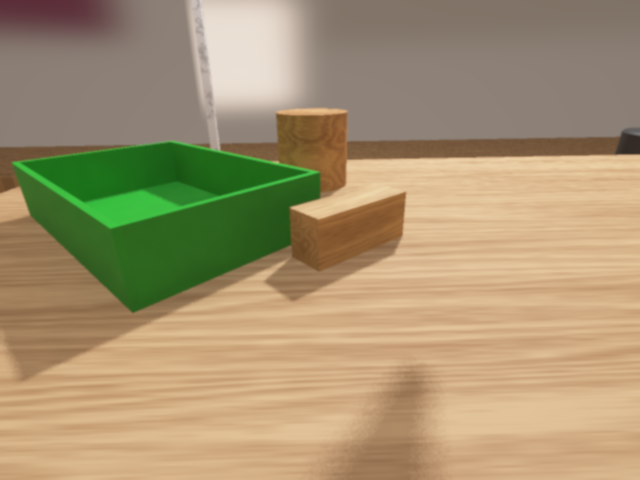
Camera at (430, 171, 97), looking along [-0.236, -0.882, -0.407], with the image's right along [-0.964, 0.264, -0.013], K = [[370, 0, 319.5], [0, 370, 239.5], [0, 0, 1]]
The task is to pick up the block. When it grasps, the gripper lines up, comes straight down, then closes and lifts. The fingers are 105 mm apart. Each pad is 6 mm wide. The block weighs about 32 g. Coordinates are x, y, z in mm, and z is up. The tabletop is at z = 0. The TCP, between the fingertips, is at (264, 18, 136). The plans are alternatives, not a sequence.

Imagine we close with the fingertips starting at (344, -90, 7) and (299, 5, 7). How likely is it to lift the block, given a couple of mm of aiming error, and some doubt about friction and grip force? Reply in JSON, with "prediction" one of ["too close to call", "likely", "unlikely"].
{"prediction": "too close to call"}

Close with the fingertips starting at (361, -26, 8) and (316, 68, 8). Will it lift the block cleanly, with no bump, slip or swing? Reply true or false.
false

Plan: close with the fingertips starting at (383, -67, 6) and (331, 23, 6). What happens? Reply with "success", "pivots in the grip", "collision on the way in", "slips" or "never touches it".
collision on the way in
